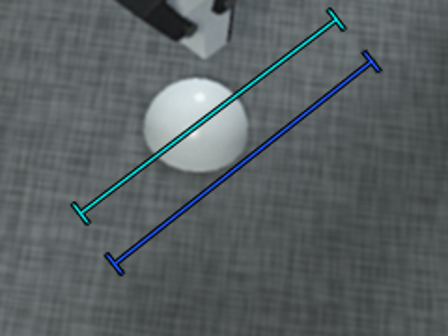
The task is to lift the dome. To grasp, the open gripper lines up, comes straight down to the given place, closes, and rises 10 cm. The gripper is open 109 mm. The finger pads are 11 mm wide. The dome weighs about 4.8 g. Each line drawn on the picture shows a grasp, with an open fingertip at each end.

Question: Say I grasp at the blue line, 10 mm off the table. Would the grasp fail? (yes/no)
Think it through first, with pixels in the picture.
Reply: Open fingertips: (114, 264) and (371, 61)
Way in: clear.
Between the pads: nothing. They close 5 mm to the side of it.
Answer: yes
